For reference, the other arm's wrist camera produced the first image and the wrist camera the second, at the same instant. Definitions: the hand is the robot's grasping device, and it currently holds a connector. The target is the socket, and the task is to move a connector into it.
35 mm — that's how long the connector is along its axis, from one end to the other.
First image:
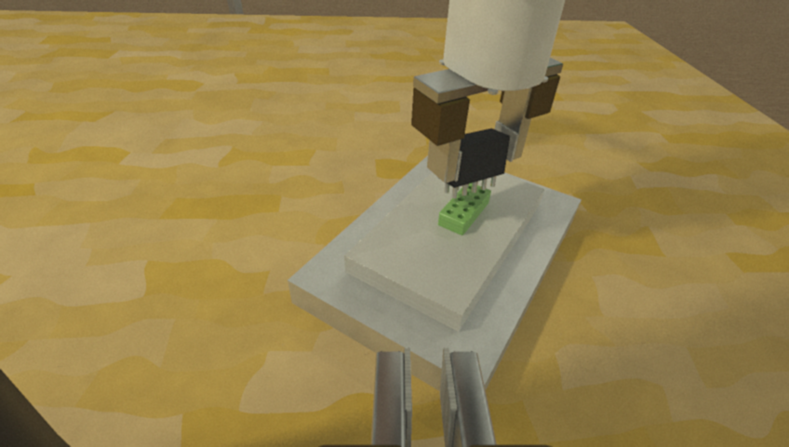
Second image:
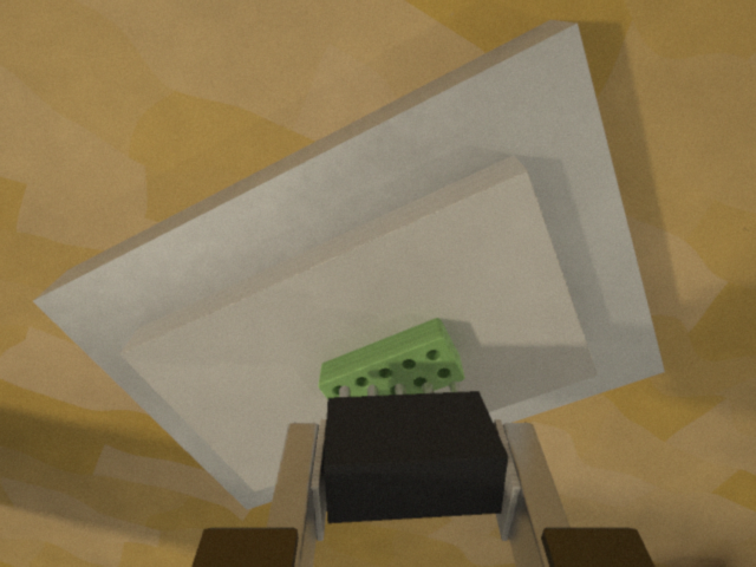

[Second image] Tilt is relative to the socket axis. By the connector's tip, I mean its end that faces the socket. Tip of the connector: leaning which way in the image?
Left

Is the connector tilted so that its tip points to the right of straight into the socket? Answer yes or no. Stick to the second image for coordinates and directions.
no

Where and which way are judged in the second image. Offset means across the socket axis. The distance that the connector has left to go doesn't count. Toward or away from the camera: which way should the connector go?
Away from the camera

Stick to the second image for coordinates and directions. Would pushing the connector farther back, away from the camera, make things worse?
No

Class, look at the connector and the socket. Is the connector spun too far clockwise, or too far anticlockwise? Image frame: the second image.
clockwise

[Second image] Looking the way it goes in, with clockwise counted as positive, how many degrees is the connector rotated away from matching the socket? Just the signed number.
+26

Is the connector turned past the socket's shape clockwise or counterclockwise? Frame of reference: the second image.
clockwise

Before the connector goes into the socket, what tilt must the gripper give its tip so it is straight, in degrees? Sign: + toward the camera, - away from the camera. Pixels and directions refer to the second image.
+9°

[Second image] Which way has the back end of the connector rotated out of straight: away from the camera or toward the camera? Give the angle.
Toward the camera, 9°

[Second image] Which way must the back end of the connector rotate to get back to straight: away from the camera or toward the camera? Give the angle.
Away from the camera, 9°

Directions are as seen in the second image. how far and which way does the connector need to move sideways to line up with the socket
2 mm left
